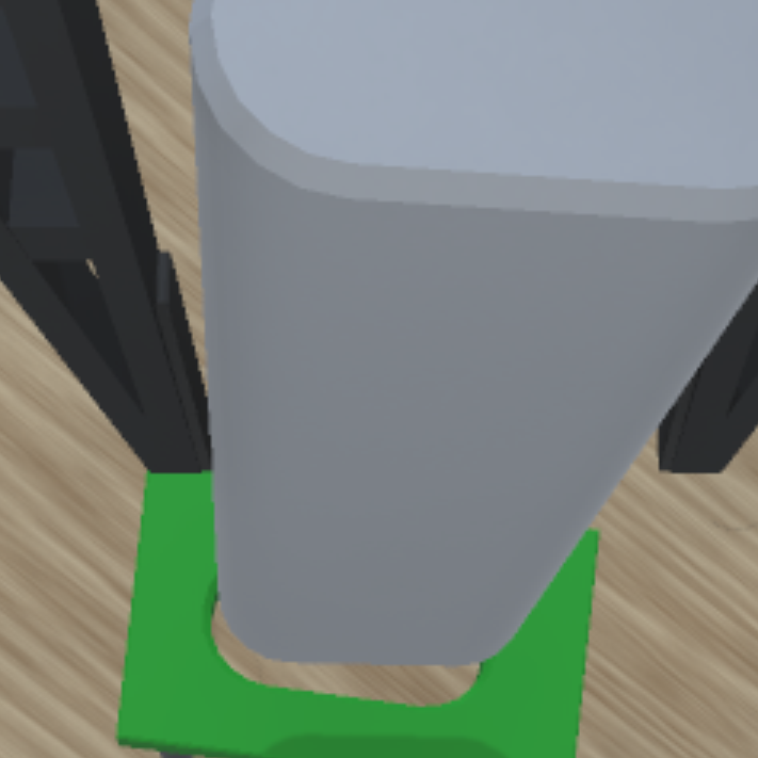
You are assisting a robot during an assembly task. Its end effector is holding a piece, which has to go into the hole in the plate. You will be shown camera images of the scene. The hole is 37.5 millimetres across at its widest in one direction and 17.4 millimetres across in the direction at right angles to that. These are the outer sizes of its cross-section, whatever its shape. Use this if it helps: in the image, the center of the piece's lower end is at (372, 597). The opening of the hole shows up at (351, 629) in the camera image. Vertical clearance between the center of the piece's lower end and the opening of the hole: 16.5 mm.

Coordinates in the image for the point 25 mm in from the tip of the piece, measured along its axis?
(393, 526)
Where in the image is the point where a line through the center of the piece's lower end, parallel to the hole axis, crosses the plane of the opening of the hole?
(360, 630)
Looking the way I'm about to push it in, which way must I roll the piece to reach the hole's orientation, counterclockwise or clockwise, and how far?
Clockwise, 7°.
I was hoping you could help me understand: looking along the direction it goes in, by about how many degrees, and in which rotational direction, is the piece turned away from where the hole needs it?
7° counterclockwise
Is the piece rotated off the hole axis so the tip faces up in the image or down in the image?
down
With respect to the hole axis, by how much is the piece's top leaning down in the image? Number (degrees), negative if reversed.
-2
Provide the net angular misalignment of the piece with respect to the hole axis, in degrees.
2
